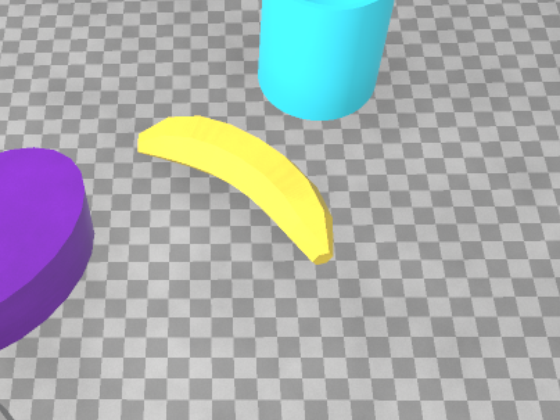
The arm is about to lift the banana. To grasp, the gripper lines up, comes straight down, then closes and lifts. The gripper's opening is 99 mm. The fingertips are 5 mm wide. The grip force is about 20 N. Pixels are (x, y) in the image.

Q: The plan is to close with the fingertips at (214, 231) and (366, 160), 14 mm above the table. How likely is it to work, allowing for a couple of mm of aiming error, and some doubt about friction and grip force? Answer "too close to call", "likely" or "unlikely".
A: too close to call
